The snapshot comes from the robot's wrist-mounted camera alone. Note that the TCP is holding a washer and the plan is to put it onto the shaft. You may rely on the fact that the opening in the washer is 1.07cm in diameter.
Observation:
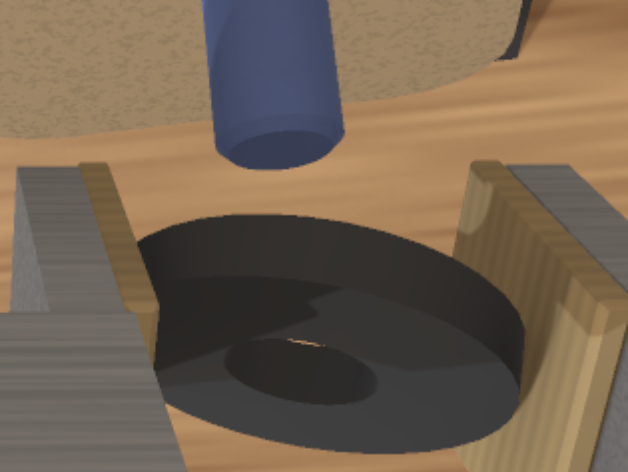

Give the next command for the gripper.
Tilt the washer's tail end 14 deg right and 11 deg away from the camera, pivoting on its leading end. Move the washer 0.8 mm left. Then slide it straight on.

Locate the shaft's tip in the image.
(280, 151)

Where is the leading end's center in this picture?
(309, 313)

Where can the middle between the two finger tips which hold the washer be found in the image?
(271, 284)

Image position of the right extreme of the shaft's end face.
(333, 144)

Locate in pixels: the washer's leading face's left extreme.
(116, 290)

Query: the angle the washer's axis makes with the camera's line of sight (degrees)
64 deg

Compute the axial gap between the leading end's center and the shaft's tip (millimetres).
12.7 mm

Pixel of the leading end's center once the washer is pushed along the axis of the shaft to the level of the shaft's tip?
(291, 150)
